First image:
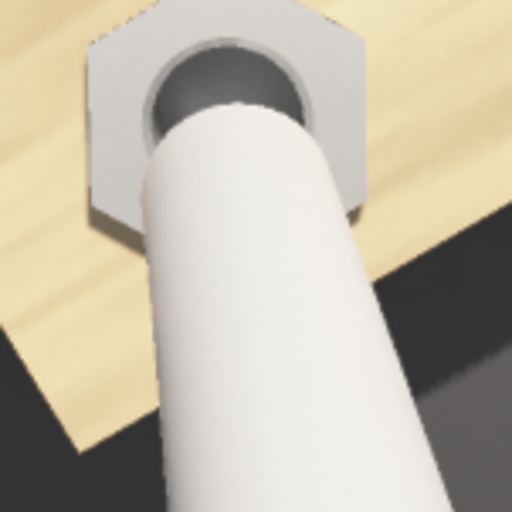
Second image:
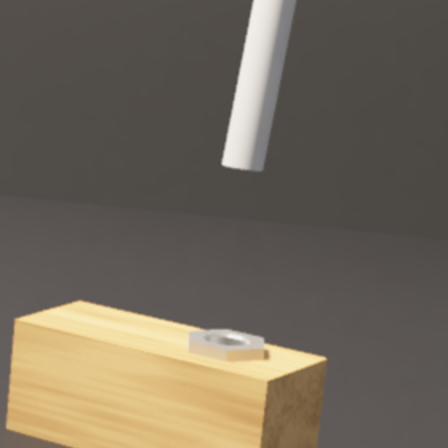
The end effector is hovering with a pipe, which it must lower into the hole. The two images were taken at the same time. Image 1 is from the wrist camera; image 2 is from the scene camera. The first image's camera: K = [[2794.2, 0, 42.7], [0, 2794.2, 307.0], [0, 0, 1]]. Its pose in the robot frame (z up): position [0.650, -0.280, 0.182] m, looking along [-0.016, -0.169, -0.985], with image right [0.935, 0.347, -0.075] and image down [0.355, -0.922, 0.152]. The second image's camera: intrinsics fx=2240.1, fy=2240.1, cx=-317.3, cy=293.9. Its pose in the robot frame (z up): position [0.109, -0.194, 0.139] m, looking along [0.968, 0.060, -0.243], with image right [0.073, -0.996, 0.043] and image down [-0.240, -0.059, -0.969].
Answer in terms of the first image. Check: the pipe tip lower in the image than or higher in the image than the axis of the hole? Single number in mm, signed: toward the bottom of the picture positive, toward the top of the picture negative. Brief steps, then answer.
Tip at (236, 197), hole at (227, 123)
Gap along the axis ≈ 43.1 mm
Pushed straight in, it lands at (241, 122)
Its miss has a component of 1.0 px toward the top of the picture
Scale that way ≈ 15.27 px/mm
Offset = 1.0 / 15.27 = 0.1 mm
Answer: -0.1

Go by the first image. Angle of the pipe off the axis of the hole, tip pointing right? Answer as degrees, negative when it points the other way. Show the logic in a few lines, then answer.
Tip at (236, 197)
30 mm back along its center line: (278, 385)
If it were straight, that would be at (232, 283)
The difference has a component of 47.4 px right
At about 25.23 px/mm, that's 47.4 / 25.23 = 1.9 mm
Its tail end leans asin(1.9 / 30) = 4° that way, so its tip points left
Answer: -4

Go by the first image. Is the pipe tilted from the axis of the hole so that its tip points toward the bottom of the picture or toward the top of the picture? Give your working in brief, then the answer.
Tip at (236, 197)
30 mm back along its center line: (278, 385)
If it were straight, that would be at (232, 283)
The difference has a component of 102.4 px toward the bottom of the picture
At about 24.83 px/mm, that's 102.4 / 24.83 = 4.1 mm
Its tail end leans asin(4.1 / 30) = 8° that way, so its tip points toward the top of the picture
Answer: up

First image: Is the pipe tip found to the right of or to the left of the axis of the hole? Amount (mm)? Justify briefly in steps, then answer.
Tip at (236, 197), hole at (227, 123)
Gap along the axis ≈ 43.1 mm
Pushed straight in, it lands at (241, 122)
Its miss has a component of 13.6 px right
Scale that way ≈ 15.32 px/mm
Offset = 13.6 / 15.32 = 0.9 mm
Answer: right, 0.9 mm
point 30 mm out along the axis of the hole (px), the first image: (222, 171)
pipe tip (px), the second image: (242, 167)
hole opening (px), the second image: (226, 339)
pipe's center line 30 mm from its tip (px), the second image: (266, 45)
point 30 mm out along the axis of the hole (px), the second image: (238, 221)
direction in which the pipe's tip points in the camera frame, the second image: [-0.16, 0.98, 0.14]
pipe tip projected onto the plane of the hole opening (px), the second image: (224, 338)

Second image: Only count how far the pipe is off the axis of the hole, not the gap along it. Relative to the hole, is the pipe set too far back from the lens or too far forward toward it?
Too far back from the lens, 0.7 mm.

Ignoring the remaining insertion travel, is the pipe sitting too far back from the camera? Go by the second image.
Yes.
